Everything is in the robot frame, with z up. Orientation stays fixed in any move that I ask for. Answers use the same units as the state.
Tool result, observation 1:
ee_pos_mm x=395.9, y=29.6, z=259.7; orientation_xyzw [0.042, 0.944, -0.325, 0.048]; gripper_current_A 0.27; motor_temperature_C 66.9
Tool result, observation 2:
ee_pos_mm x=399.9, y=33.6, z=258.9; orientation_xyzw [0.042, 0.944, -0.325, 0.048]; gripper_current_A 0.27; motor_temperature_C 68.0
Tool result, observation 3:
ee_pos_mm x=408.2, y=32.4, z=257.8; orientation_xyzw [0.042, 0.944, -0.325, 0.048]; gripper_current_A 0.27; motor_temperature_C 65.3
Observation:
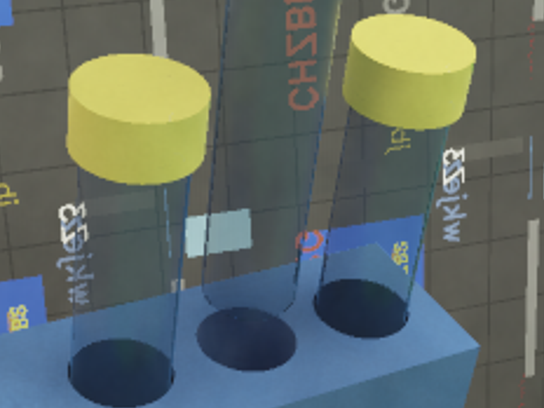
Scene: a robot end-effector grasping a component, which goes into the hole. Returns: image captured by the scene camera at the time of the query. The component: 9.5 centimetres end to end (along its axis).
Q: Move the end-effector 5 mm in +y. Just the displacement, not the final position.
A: x=0.0, y=5.0, z=0.0
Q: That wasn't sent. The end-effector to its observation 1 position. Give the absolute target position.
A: x=395.9, y=29.6, z=259.7
